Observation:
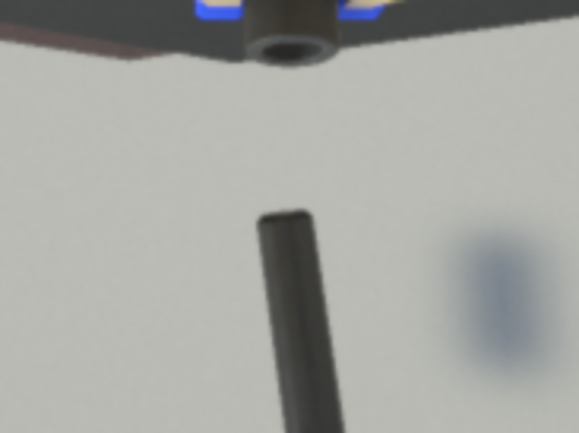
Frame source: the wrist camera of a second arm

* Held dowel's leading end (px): [283, 211]
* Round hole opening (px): [292, 53]
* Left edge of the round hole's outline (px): [262, 54]
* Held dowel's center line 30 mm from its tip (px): [314, 426]
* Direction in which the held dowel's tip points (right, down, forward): [-0.13, -0.98, 0.16]
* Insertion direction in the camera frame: [0.02, -0.95, 0.33]
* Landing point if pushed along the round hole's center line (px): [280, 60]

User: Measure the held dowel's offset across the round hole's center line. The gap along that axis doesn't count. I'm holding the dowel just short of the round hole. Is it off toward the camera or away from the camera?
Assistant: It's off away from the camera.

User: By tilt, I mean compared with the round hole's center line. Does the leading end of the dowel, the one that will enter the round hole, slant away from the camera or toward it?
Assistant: toward

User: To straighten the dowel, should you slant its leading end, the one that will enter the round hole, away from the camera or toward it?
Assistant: away

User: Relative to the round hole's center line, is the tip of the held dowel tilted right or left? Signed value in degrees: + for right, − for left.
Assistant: -6.8
